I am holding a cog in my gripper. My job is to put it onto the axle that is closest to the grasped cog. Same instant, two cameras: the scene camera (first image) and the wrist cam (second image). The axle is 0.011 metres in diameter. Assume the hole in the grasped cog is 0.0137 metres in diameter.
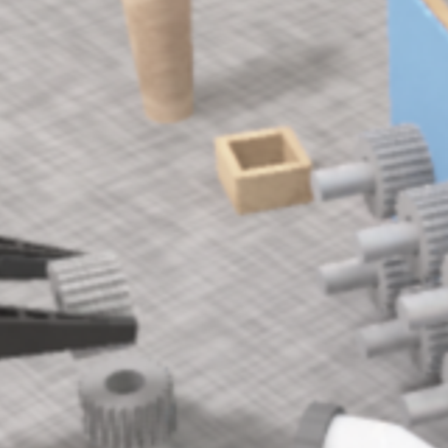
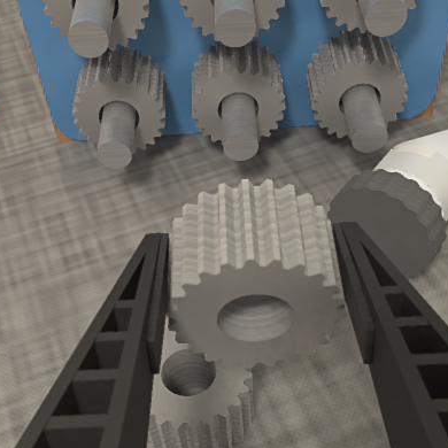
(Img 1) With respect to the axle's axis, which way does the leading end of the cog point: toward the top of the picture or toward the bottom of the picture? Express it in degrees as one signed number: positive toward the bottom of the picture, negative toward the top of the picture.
0.0
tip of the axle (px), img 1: x=357, y=248
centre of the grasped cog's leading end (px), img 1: x=122, y=298
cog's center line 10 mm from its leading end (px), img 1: x=91, y=305
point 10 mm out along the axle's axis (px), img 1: x=328, y=254
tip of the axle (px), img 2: x=235, y=28
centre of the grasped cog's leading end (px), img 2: x=250, y=240
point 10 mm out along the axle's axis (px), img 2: x=236, y=48
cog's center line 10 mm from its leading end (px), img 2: x=253, y=279
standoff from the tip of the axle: 7.8 cm
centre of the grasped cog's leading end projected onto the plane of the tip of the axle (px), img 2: x=235, y=28
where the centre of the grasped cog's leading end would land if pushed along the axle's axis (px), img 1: x=357, y=248
